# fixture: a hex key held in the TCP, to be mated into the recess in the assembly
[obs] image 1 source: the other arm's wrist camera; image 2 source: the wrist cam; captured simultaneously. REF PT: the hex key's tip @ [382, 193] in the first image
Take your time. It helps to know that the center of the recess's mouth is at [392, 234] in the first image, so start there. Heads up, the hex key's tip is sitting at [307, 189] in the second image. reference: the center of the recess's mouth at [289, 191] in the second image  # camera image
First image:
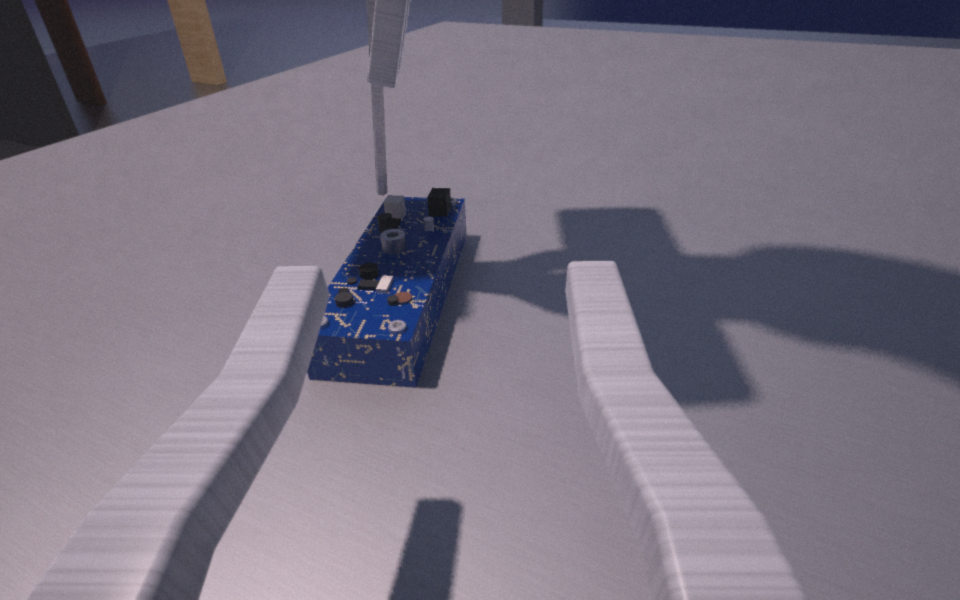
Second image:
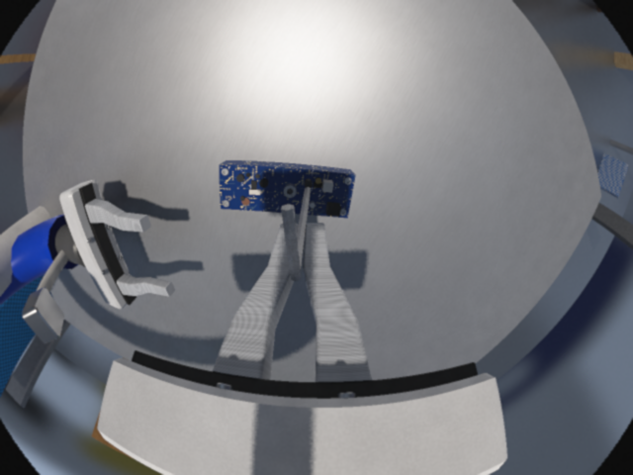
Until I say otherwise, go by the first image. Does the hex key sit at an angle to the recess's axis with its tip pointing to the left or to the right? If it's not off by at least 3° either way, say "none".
Left
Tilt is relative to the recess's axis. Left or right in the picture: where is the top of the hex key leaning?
Right
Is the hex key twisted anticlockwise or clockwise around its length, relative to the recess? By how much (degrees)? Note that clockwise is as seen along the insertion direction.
Can't tell exactly from this view: somewhere between 12° clockwise and 28° anticlockwise. I'd look again from closer, or from another side.
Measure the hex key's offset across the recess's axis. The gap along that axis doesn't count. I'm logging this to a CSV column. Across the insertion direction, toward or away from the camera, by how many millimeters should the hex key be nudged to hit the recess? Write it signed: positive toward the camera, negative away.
14
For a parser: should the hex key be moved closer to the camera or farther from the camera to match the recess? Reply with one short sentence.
It should be moved closer to the camera.
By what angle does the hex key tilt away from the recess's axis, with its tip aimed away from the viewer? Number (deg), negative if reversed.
6
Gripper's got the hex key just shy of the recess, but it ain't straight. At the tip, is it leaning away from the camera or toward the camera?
Away
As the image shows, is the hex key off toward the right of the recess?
No
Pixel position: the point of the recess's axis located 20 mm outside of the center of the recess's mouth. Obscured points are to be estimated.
[386, 186]
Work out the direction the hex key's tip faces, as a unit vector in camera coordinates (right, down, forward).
[-0.07, 0.77, 0.63]
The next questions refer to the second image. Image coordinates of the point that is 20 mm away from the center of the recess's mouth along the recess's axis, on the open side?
[288, 200]
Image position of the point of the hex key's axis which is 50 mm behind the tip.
[301, 229]
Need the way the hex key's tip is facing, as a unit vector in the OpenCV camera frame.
[0.03, -0.57, 0.82]
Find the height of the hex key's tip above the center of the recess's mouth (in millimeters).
12 mm
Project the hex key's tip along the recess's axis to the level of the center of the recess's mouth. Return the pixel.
[307, 185]
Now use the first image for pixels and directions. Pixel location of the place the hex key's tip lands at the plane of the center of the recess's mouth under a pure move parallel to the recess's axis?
[385, 219]
